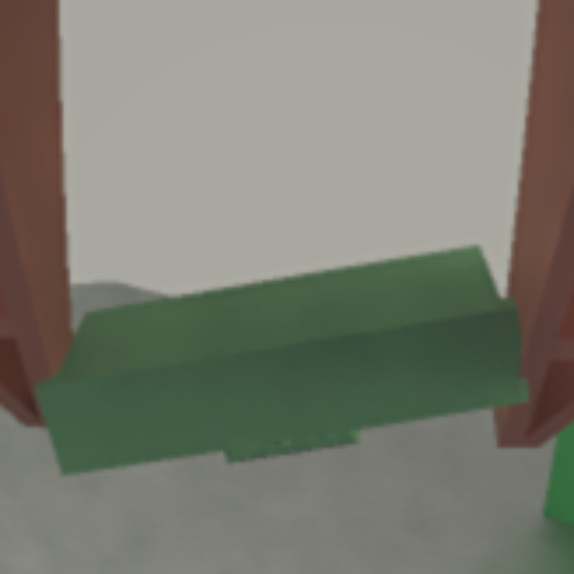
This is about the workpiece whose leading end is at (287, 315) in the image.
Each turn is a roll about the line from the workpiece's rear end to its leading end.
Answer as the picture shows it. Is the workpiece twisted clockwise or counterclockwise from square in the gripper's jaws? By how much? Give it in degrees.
Counterclockwise, 13°

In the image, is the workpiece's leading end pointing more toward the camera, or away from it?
Away

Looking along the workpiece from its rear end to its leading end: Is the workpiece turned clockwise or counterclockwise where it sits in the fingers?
Counterclockwise

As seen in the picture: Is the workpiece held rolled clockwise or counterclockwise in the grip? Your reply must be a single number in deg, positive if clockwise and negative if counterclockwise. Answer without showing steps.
-13

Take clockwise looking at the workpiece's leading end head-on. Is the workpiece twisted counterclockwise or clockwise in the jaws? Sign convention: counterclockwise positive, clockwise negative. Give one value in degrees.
-13
